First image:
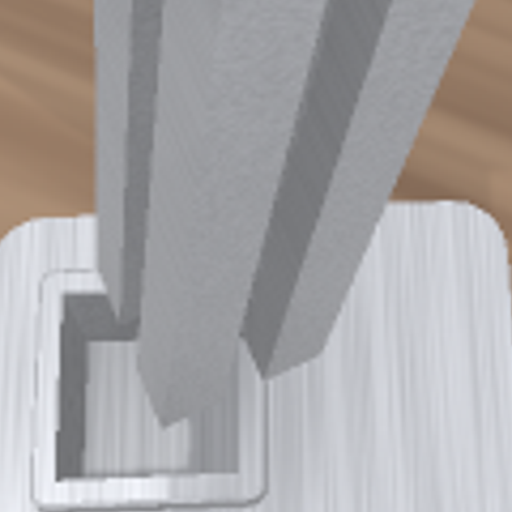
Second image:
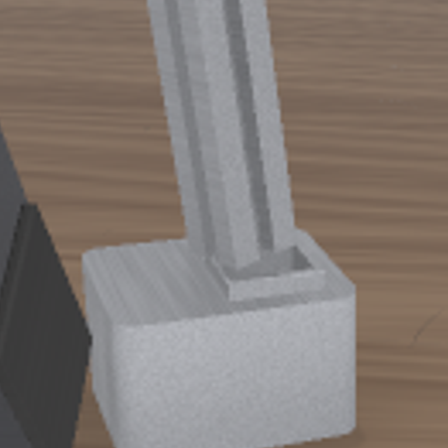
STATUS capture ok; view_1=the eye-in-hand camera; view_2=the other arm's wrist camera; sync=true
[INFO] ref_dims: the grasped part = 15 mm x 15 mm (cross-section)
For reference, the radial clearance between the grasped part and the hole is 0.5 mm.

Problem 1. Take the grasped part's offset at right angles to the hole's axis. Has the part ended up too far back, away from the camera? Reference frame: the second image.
No

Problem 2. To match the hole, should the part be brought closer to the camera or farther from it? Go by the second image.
Farther

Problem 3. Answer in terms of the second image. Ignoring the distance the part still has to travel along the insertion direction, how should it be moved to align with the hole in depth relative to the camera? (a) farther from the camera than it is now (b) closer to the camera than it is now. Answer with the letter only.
a

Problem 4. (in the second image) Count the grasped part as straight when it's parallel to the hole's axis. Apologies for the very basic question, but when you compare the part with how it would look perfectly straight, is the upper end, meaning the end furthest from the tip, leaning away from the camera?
No

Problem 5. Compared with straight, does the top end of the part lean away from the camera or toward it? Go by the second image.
toward

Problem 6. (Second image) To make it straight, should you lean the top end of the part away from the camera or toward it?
away

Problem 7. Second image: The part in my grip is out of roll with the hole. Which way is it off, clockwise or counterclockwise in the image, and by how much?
Counterclockwise, by 23°.

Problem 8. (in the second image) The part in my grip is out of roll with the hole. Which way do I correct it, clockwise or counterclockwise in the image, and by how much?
Clockwise, by 23°.

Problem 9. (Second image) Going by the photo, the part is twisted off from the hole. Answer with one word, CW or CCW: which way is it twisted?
CCW

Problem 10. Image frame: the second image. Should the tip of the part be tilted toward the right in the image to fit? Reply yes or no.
no

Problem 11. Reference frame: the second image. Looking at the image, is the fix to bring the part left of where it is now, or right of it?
The fix is to bring it right.
